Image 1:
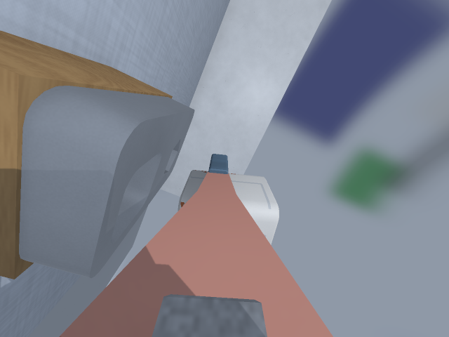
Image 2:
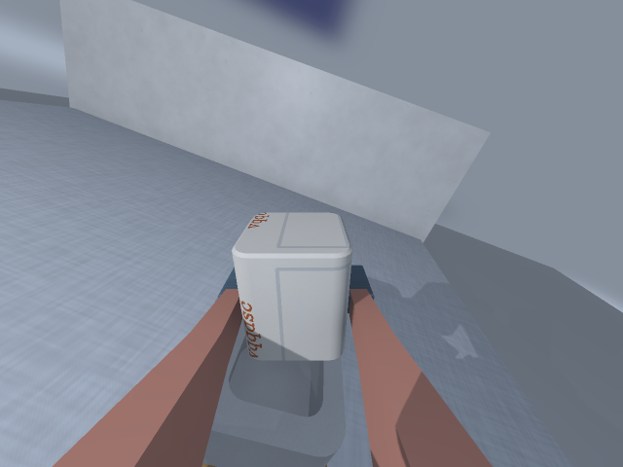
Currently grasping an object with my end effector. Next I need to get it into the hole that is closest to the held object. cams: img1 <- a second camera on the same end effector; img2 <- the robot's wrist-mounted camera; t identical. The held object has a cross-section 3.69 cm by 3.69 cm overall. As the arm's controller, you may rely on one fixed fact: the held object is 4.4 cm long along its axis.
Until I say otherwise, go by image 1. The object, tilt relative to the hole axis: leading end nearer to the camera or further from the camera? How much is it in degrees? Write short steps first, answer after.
If it were straight, the object would be seen about 93° from end-on
It's seen about 81° from end-on
Its back end leans 93 - 81 = 12° nearer to the camera, so its leading end points further from the camera
=> Further, 12 degrees

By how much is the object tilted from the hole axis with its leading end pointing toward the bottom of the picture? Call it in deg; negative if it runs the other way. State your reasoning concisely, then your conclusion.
Leading end at [185, 209]
30 mm back along its center line: [239, 214]
If it were straight, that would be at [234, 227]
The difference has a component of 13.7 px toward the top of the picture
At about 1.8 px/mm, that's 13.7 / 1.8 = 7.6 mm
Its back end leans asin(7.6 / 30) = 15° that way, so its leading end points toward the bottom of the picture
=> 15

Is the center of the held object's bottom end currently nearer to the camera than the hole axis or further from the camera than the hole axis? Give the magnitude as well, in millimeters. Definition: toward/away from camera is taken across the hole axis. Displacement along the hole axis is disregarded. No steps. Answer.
Nearer, 0.1 mm

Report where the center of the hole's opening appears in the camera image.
[140, 193]

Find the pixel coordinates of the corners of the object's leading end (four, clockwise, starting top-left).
[192, 168], [190, 213], [178, 259], [177, 202]

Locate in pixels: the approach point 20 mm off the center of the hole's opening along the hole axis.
[175, 206]

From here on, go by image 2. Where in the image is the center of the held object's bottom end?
[298, 323]

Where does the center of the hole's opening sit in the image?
[282, 360]

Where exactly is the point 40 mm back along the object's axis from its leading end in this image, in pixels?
[295, 240]

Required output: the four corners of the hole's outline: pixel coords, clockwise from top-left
[252, 316], [324, 337], [322, 421], [221, 395]

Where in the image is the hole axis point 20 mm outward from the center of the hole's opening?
[294, 332]

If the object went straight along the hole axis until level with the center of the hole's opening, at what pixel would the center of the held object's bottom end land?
[282, 360]

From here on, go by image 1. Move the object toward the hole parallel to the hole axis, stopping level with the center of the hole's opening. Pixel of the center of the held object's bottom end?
[140, 192]
